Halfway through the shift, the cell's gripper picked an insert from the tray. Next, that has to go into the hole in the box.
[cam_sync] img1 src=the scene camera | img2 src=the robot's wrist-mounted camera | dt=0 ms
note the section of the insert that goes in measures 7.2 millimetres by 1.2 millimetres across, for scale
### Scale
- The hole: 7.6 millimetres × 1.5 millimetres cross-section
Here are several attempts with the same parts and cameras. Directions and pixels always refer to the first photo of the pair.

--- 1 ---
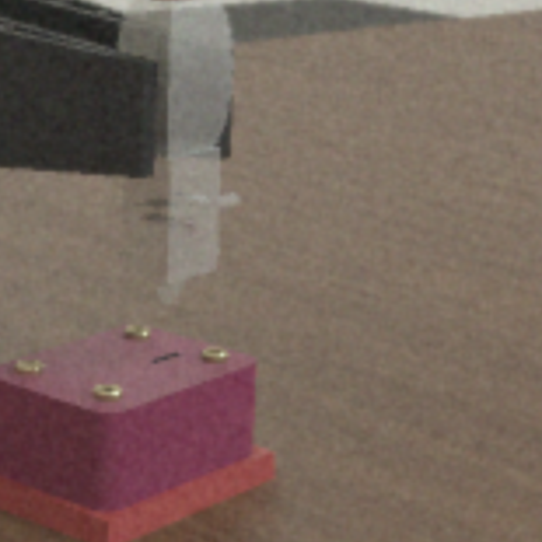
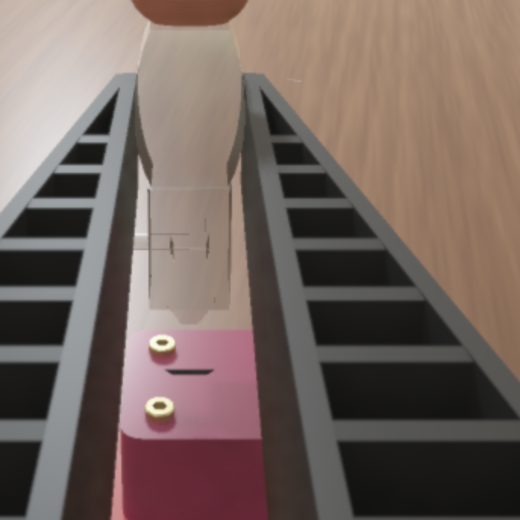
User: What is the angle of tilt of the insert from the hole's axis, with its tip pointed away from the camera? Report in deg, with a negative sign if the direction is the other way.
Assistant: 0.0
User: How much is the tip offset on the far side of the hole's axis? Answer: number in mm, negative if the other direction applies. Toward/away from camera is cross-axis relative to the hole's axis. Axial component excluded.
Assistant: 0.0
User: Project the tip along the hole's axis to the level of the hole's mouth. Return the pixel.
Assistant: (167, 357)

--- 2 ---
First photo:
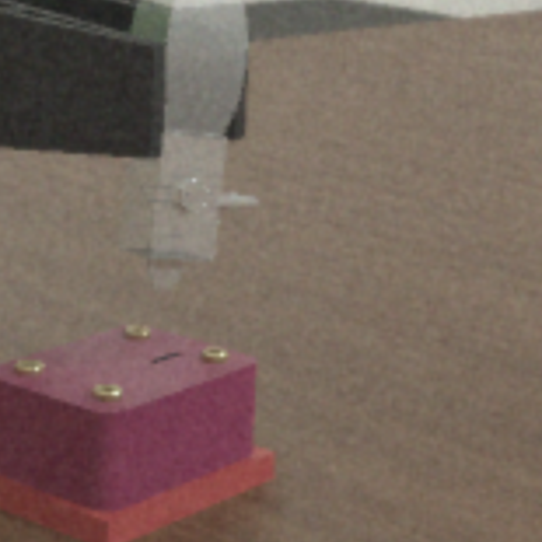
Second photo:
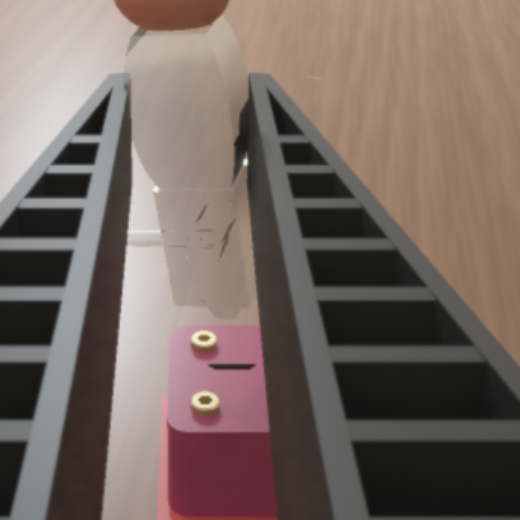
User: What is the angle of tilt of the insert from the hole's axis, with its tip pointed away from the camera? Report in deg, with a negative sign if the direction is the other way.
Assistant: -7.6
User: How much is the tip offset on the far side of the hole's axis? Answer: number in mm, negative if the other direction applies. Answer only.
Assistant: 2.5
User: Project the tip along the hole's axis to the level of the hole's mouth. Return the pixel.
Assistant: (160, 352)
